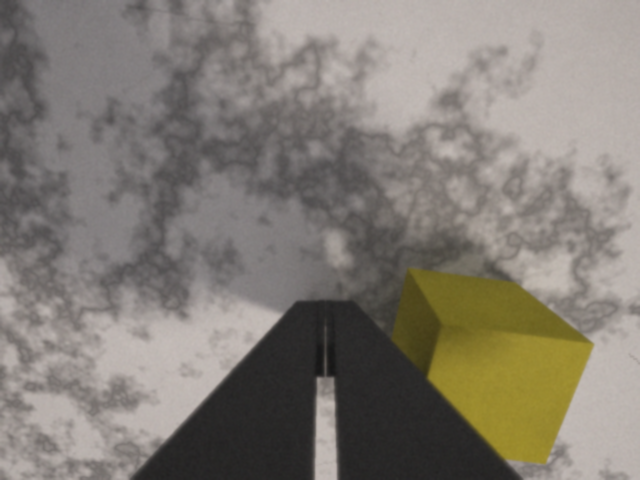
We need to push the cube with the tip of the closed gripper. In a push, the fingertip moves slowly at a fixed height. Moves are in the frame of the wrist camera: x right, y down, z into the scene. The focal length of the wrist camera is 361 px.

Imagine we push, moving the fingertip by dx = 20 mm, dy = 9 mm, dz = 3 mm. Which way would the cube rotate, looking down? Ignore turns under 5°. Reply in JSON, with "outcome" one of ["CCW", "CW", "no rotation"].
{"outcome": "CCW"}
